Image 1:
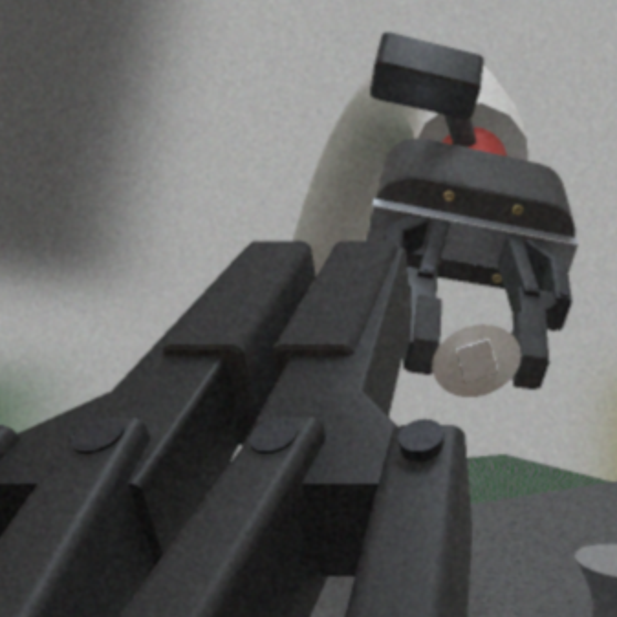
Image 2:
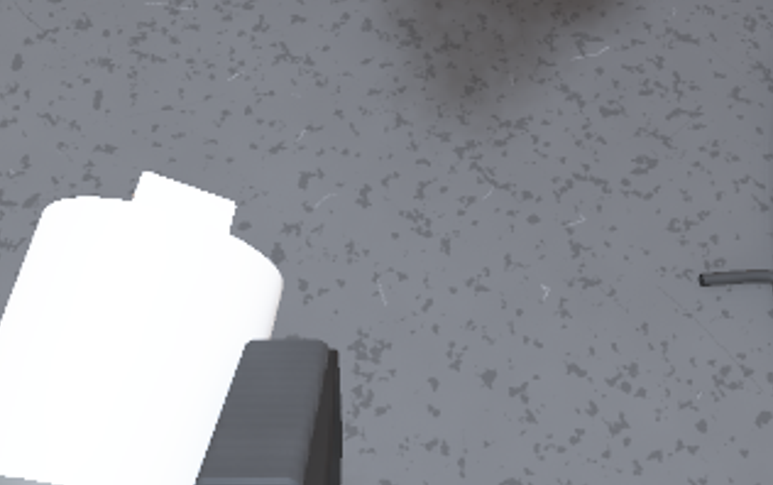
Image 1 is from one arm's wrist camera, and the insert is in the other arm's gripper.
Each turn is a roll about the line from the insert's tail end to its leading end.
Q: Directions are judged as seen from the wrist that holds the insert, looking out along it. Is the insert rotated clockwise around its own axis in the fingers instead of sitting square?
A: yes
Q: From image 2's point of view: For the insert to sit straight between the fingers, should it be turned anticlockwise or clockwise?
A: anticlockwise
